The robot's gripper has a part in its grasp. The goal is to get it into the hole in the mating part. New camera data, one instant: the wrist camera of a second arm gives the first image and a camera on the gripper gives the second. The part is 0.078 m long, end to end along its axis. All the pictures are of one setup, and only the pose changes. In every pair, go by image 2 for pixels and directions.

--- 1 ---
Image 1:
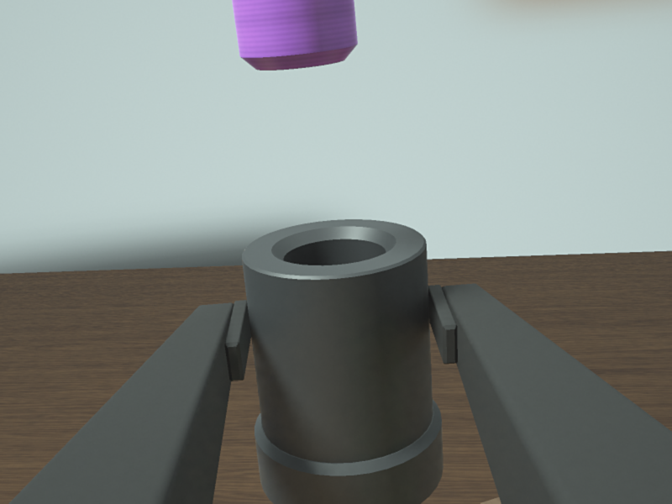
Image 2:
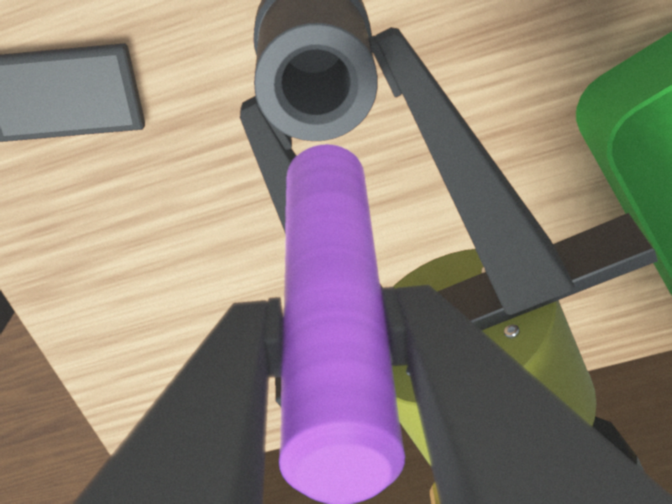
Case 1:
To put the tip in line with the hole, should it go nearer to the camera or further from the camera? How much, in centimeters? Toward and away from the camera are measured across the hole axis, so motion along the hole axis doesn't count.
nearer, 0.8 cm

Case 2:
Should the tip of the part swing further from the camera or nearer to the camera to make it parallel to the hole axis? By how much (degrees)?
further, 2°

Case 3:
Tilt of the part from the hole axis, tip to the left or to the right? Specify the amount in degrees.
right, 1°

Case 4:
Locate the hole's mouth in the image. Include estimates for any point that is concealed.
[316, 85]

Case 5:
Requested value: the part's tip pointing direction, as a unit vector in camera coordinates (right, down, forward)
[-0.04, -0.60, 0.80]

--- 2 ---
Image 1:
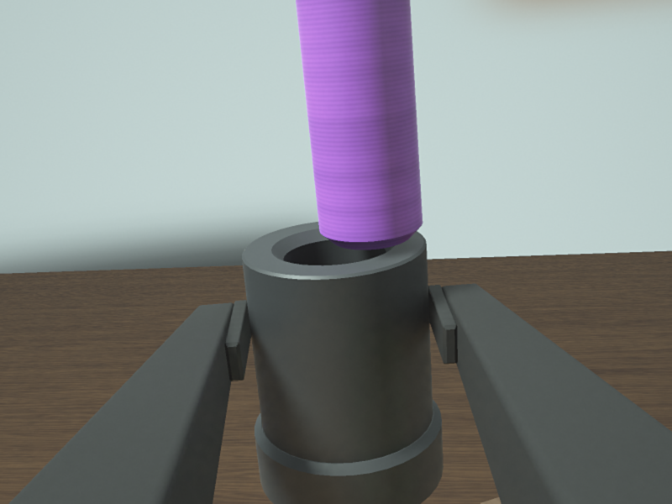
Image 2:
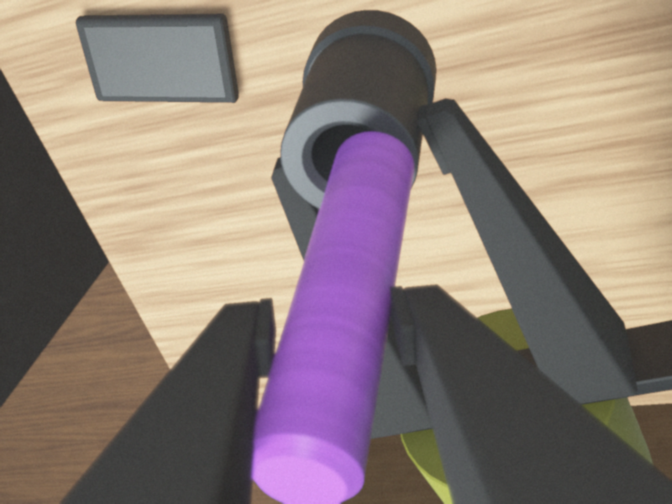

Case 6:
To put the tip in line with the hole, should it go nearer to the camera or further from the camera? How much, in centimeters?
further, 0.3 cm

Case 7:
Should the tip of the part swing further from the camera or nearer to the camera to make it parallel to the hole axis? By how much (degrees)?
further, 1°

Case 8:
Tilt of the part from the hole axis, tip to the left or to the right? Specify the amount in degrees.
right, 1°

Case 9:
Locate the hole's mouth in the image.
[348, 162]

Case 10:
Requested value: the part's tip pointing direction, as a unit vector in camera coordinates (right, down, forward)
[0.17, -0.66, 0.73]

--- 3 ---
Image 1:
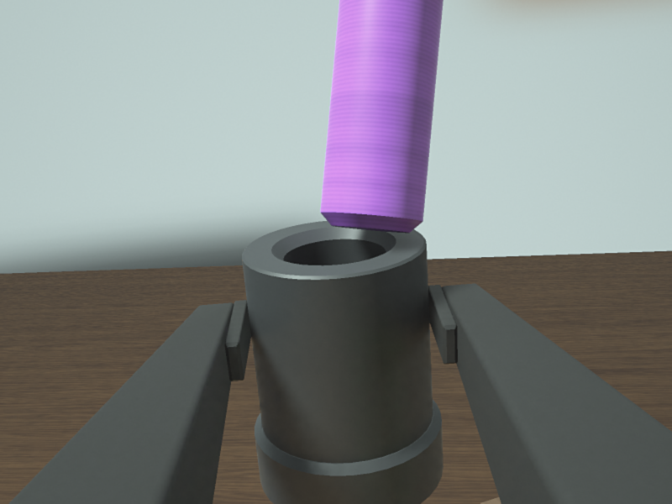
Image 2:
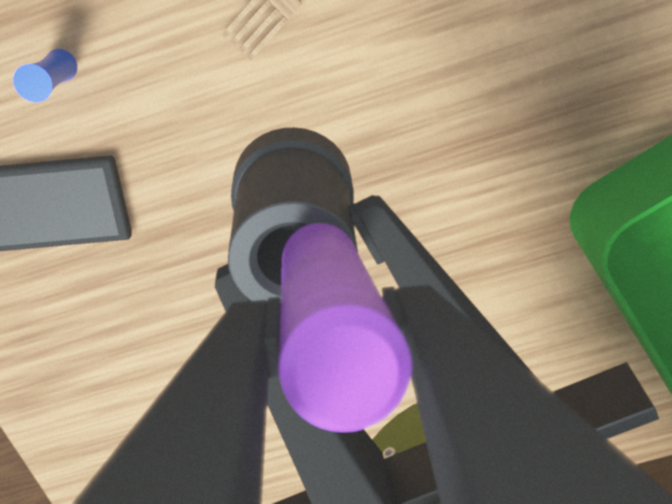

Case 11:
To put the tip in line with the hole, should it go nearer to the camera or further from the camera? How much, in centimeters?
further, 0.2 cm

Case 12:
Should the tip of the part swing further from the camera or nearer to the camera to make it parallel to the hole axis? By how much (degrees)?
nearer, 20°

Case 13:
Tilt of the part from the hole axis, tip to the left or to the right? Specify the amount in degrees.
left, 1°

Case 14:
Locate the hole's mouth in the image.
[293, 261]

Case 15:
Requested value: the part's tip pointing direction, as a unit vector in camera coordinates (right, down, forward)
[-0.07, -0.18, 0.98]
